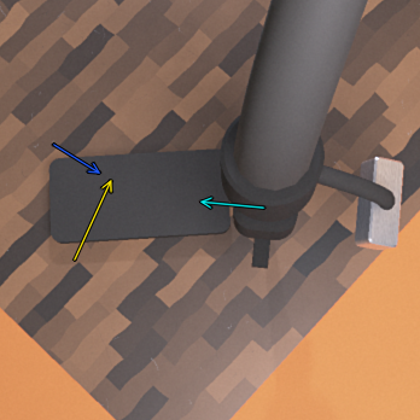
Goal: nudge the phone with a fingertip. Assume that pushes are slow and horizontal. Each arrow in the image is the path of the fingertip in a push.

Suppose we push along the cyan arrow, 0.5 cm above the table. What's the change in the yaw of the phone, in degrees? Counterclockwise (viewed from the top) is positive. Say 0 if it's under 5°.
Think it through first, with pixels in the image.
The push goes from [263, 207] to [201, 201].
In the image, it goes mostly left.
The center of mass is at [139, 196].
The push's line passes through the center of mass.
Pushing left, through the center of mass, slides it with almost no turn.
Answer: 0
